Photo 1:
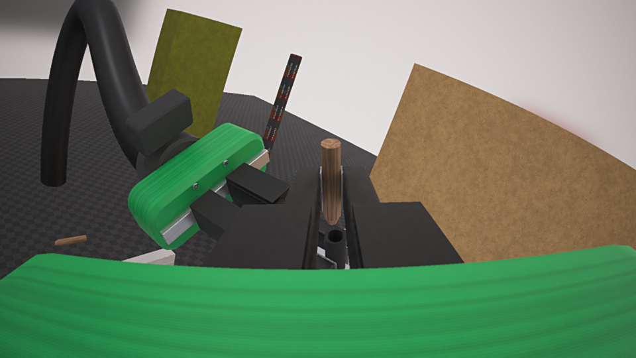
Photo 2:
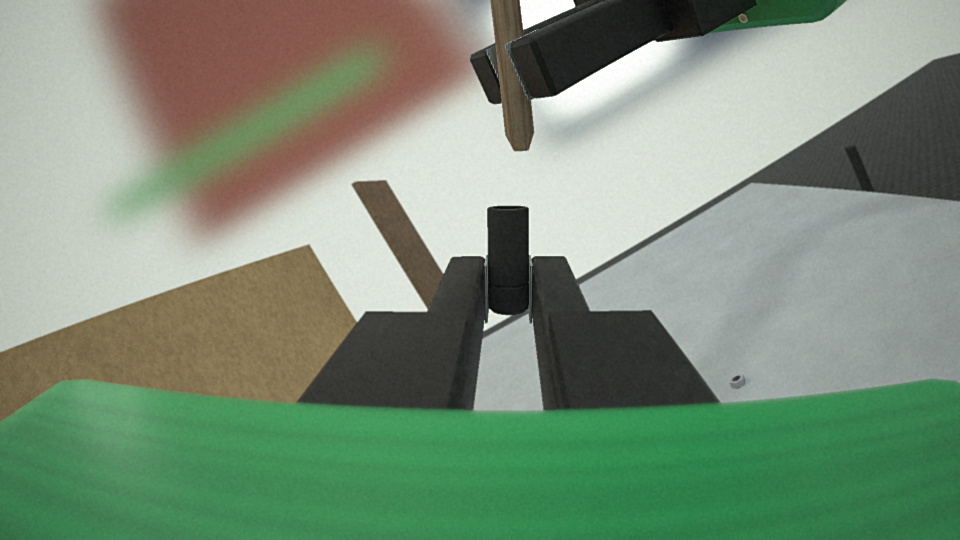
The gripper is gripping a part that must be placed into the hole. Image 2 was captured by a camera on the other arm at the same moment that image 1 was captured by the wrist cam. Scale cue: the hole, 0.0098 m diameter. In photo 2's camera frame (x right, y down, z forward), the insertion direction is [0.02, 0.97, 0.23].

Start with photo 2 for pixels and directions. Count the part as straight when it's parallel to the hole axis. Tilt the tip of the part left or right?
Left
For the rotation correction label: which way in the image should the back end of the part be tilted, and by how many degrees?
Right, 5.0°
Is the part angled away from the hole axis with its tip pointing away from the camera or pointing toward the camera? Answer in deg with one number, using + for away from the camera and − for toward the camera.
3.6
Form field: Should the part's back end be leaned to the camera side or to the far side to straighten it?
The back end should be leaned 3.6° to the far side.
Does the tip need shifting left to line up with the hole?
Yes
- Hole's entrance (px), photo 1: [335, 235]
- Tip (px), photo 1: [332, 221]
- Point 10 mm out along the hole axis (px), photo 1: [335, 225]
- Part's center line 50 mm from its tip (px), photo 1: [330, 145]
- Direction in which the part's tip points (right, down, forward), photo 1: [0.04, 0.80, 0.60]
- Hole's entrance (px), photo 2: [508, 207]
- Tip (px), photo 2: [521, 150]
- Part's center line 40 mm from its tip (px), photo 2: [508, 30]
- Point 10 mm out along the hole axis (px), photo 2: [507, 176]
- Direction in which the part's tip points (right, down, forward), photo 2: [0.11, 0.95, 0.28]
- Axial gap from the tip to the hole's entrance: 18 mm
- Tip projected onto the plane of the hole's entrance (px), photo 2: [521, 206]
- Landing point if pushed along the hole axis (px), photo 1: [332, 241]
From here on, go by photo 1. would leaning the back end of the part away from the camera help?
no
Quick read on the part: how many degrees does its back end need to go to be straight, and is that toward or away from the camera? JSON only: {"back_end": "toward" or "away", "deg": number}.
{"back_end": "toward", "deg": 6.1}
